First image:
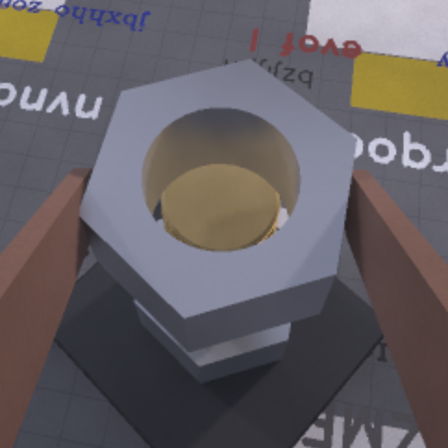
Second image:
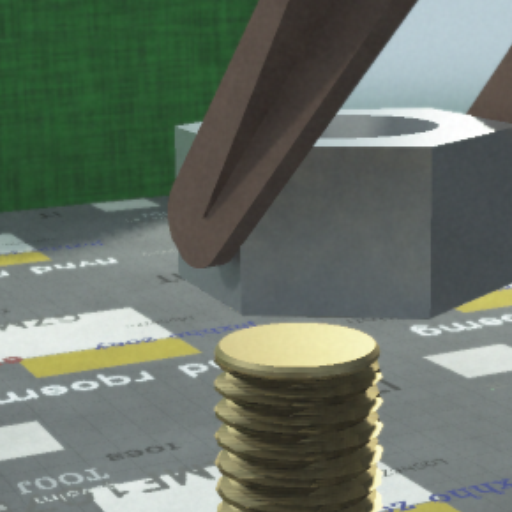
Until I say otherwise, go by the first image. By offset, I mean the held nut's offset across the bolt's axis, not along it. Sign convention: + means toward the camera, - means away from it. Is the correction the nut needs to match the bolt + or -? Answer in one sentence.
The correction is -.
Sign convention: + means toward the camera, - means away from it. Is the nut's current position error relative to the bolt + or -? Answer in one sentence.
The error is +.
